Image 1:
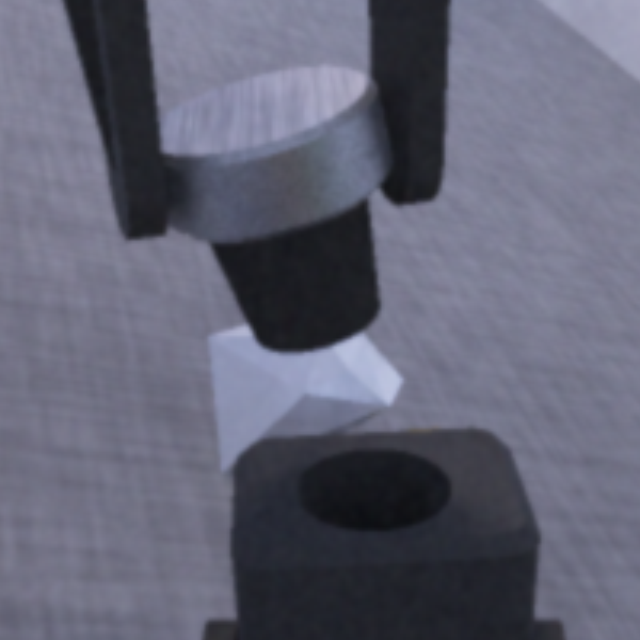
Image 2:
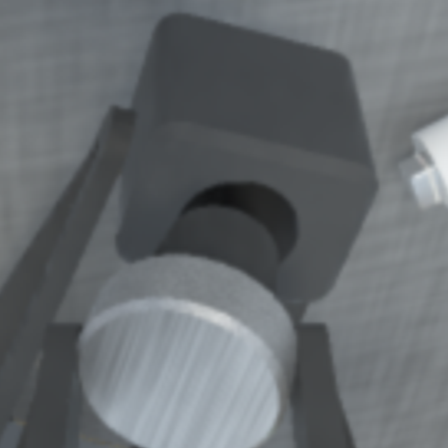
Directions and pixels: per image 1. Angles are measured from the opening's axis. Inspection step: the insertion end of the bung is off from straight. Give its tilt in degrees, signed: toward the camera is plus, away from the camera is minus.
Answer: -4°

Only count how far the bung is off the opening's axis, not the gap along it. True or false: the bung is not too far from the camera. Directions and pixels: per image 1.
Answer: False

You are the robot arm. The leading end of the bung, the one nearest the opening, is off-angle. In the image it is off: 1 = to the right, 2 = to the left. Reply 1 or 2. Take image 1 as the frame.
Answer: 1

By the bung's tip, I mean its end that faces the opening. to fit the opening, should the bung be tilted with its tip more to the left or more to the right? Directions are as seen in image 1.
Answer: left

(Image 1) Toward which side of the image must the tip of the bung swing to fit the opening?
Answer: Left

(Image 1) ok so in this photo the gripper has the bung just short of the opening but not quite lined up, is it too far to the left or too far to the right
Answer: too far to the left

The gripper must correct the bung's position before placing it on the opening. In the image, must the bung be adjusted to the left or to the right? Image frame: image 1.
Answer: To the right
